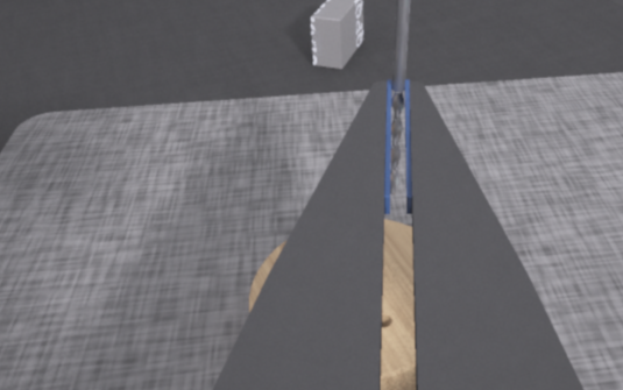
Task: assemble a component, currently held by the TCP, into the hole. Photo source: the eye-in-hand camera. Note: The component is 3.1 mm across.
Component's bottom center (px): (392, 191)
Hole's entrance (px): (383, 320)
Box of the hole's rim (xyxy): [375, 314, 391, 326]
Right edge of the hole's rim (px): (392, 320)
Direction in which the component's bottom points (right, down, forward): [-0.05, 0.89, 0.46]
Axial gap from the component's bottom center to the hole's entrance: 36.8 mm
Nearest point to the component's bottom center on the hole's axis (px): (382, 216)
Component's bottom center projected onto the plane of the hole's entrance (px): (392, 293)
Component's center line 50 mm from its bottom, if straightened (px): (391, 17)

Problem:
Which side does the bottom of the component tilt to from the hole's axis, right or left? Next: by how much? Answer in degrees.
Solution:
Left, 3°

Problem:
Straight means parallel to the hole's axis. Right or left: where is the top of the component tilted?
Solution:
right

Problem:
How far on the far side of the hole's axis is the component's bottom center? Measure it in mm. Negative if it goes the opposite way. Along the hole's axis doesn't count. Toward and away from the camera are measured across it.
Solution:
9.7
